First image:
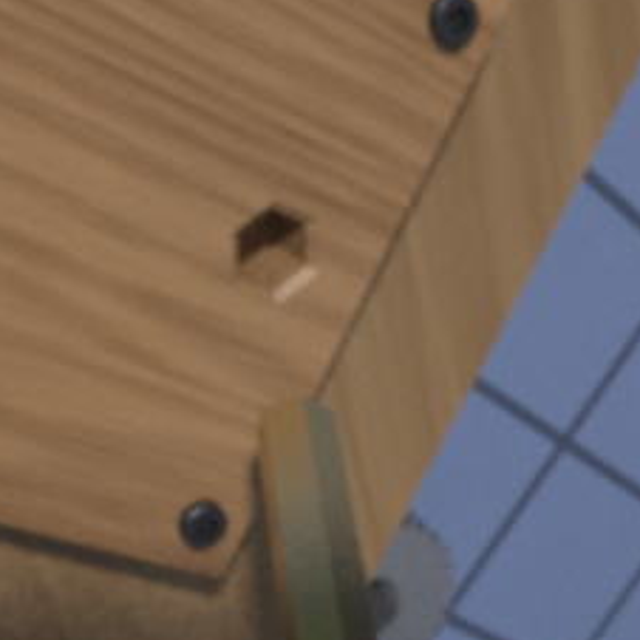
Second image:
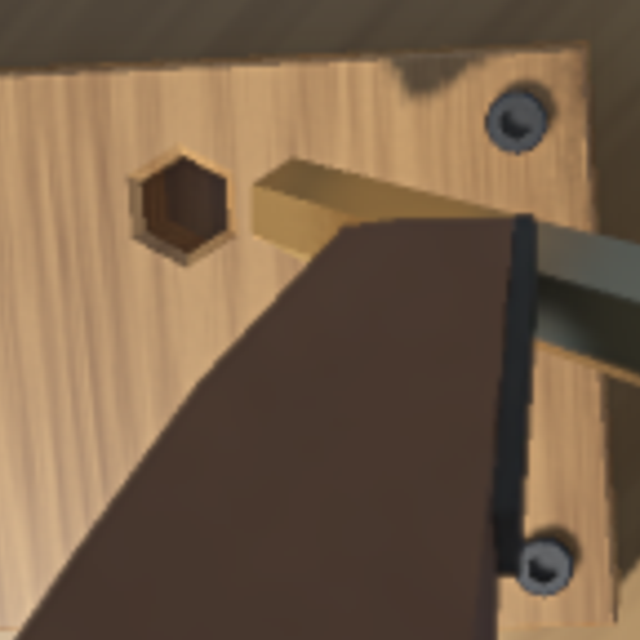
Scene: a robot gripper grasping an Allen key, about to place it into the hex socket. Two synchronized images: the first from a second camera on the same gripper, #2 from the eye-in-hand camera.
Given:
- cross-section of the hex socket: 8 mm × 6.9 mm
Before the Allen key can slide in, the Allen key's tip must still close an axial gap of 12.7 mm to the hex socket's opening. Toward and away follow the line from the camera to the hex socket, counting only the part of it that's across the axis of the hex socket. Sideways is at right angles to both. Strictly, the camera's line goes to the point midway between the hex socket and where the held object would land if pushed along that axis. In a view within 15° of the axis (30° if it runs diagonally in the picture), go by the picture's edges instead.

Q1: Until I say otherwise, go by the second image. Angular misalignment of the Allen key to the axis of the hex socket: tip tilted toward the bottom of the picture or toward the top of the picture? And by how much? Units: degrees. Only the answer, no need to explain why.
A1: 0 deg
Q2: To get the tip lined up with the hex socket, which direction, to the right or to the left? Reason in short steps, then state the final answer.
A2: Tip at (290, 206), hex socket at (182, 205)
Gap along the axis ≈ 12.7 mm
Pushed straight in, it lands at (320, 186)
Its miss has a component of 138.1 px to the right
Scale that way ≈ 12.61 px/mm
Offset = 138.1 / 12.61 = 11.0 mm
Answer: Left
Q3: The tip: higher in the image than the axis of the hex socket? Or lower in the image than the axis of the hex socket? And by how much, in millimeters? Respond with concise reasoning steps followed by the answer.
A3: Tip at (290, 206), hex socket at (182, 205)
Gap along the axis ≈ 12.7 mm
Pushed straight in, it lands at (320, 186)
Its miss has a component of 21.8 px toward the top of the picture
Scale that way ≈ 12.84 px/mm
Offset = 21.8 / 12.84 = 1.7 mm
Answer: 1.7 mm higher
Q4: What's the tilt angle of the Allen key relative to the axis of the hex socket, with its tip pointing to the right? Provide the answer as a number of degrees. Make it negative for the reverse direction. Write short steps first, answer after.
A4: Tip at (290, 206)
30 mm back along its center line: (475, 265)
If it were straight, that would be at (196, 271)
The difference has a component of 267.9 px to the right
At about 17.37 px/mm, that's 267.9 / 17.37 = 15.4 mm
Its tail end leans asin(15.4 / 30) = 31° that way, so its tip points to the left
Answer: -31
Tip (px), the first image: (294, 418)
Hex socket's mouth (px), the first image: (276, 253)
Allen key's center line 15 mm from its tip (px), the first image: (318, 566)
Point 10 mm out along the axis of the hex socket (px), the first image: (327, 288)
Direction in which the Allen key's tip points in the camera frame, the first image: [-0.17, -0.79, 0.58]
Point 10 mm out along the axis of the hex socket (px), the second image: (151, 222)
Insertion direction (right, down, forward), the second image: [0.00, 0.00, 1.00]
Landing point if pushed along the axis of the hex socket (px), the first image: (234, 365)
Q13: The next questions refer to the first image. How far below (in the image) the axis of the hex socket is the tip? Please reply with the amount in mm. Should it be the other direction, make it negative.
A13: 10.4
